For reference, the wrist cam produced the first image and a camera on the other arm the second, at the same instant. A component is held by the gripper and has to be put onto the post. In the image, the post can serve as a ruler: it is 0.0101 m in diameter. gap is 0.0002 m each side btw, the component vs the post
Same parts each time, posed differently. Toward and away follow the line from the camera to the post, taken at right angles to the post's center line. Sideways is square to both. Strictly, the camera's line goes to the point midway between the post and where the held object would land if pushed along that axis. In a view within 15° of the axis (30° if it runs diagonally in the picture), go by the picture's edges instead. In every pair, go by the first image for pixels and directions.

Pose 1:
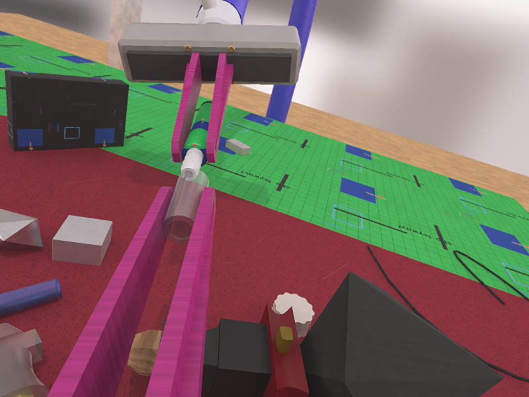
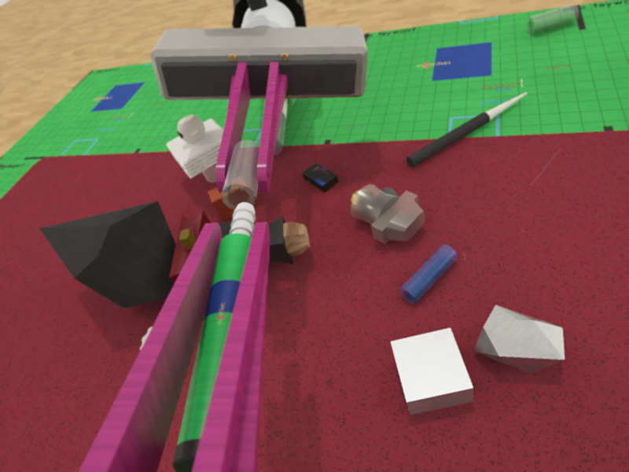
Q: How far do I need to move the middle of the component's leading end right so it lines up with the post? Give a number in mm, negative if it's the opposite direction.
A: -3.6

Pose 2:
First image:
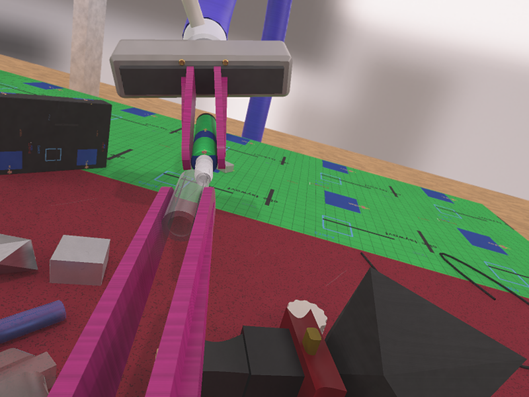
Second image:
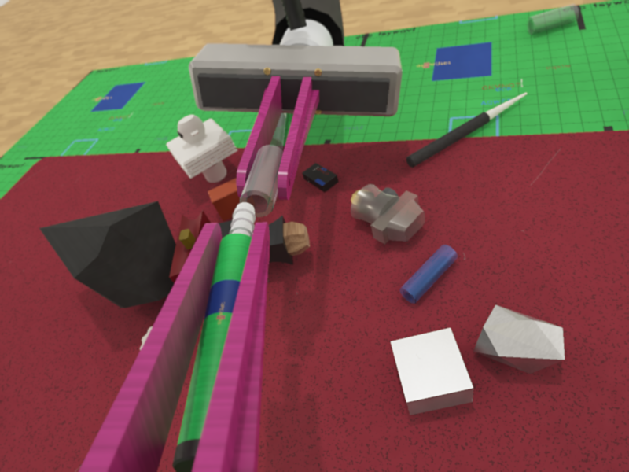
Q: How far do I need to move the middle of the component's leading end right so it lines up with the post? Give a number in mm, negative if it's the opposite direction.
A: 4.7

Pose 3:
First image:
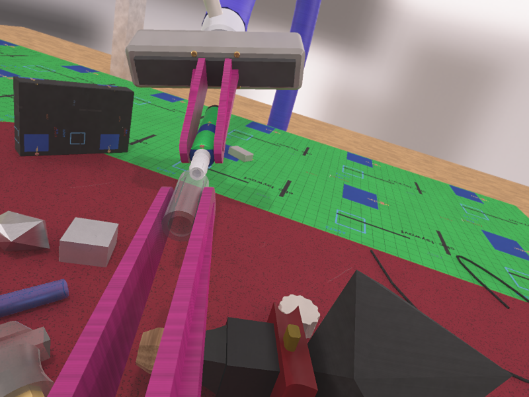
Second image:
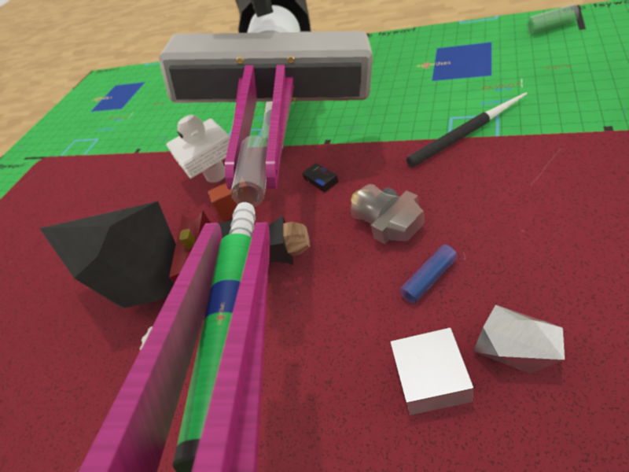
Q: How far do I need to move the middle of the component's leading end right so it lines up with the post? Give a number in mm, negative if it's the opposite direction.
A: 0.0

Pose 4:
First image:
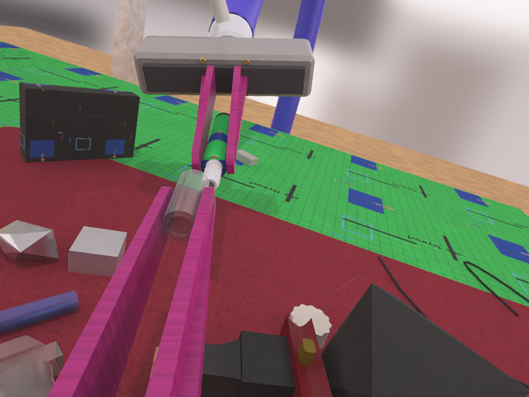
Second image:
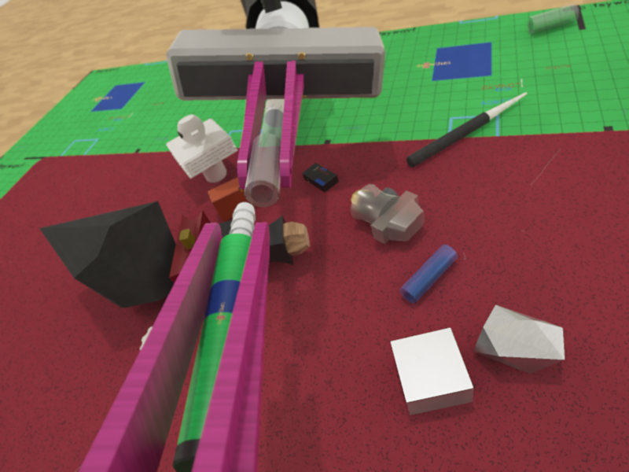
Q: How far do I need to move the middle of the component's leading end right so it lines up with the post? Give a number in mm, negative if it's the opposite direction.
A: 8.3
